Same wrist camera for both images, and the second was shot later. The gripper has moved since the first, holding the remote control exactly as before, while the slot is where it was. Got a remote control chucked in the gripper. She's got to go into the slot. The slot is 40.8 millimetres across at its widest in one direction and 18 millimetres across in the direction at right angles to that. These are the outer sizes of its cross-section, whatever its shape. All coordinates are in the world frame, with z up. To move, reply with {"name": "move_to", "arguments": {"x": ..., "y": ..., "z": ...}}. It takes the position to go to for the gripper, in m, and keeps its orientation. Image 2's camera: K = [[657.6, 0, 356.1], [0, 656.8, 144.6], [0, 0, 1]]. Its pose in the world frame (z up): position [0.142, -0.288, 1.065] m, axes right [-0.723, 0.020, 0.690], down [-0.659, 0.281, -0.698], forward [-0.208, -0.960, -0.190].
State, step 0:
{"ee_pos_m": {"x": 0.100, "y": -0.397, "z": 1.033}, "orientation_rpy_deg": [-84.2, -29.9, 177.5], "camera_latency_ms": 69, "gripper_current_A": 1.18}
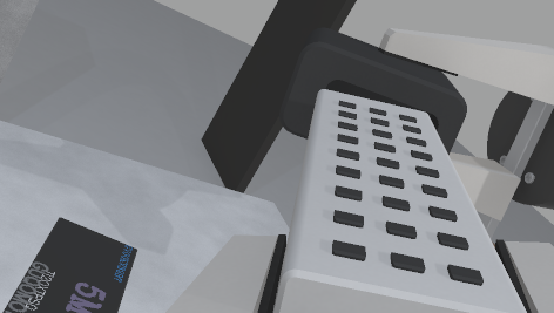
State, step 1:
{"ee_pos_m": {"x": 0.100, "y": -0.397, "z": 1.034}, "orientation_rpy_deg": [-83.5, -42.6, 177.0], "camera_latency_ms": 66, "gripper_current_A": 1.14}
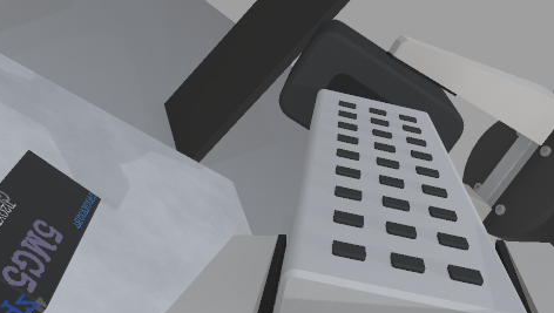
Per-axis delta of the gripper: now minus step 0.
{"x": 0.000, "y": 0.000, "z": 0.001}
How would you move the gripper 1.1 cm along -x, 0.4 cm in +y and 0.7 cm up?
{"name": "move_to", "arguments": {"x": 0.089, "y": -0.393, "z": 1.041}}
